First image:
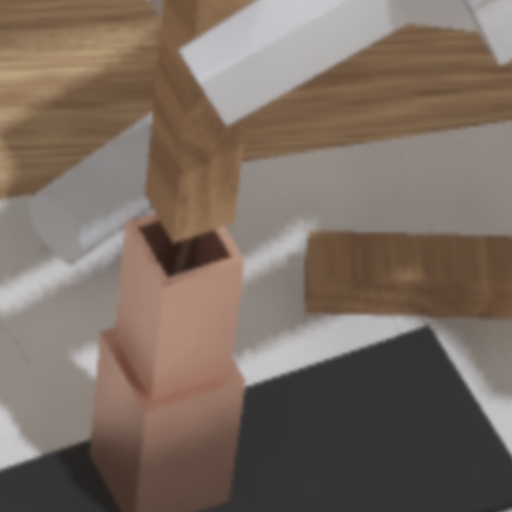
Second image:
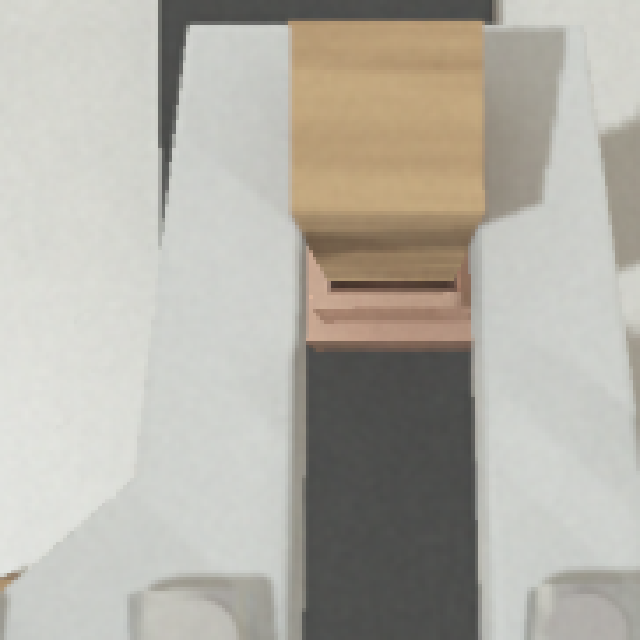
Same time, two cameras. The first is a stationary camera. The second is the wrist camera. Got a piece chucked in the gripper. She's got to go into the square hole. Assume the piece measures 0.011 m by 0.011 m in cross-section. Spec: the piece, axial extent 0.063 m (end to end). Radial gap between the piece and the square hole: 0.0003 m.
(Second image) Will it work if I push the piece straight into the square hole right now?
Yes. It's lined up and straight, so push it straight in.
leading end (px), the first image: (189, 208)
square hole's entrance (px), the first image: (184, 241)
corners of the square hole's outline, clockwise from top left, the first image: (138, 226), (201, 205), (231, 256), (167, 277)
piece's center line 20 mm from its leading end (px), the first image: (198, 127)
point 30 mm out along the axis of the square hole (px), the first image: (198, 120)
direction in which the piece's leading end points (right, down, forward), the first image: [0.00, 0.59, 0.81]
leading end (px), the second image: (390, 218)
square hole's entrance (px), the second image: (393, 227)
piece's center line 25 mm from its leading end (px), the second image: (389, 187)
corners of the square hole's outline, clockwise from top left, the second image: (329, 164), (456, 163), (457, 289), (330, 290)
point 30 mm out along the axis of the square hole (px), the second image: (393, 192)
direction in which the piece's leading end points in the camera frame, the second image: [-0.06, 0.03, 1.00]
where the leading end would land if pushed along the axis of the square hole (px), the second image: (390, 226)
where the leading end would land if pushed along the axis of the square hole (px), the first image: (185, 242)
